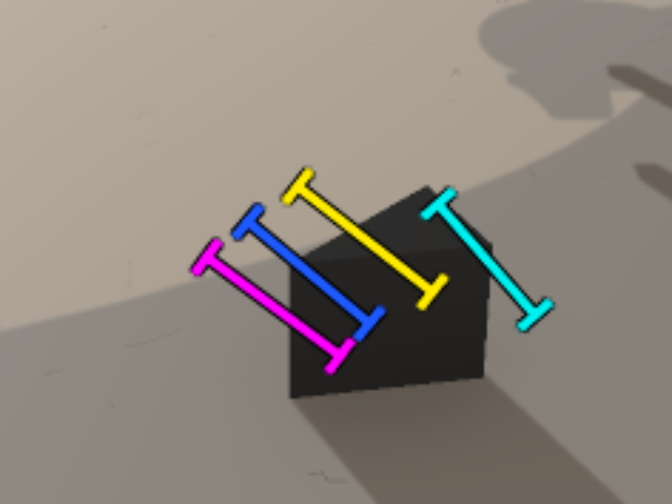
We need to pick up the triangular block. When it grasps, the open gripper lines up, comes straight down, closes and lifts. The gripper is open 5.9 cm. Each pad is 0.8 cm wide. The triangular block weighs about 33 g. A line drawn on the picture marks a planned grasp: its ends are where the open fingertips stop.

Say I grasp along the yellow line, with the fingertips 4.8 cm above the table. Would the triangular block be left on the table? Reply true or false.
true
